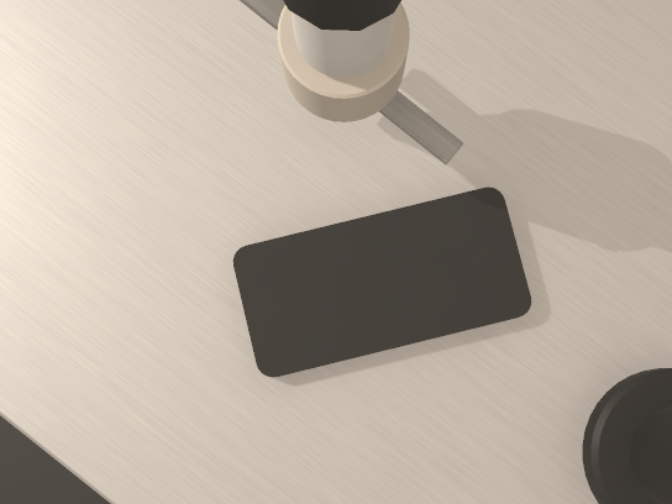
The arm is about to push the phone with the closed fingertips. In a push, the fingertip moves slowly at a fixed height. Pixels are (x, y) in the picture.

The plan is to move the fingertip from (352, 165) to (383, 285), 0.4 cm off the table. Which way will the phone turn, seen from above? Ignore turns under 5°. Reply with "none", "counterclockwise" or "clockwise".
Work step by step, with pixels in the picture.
In the picture, it goes mostly down.
The center of mass is at (381, 282).
The push's line passes through the center of mass.
Pushing down, through the center of mass, slides it with almost no turn.
Answer: none
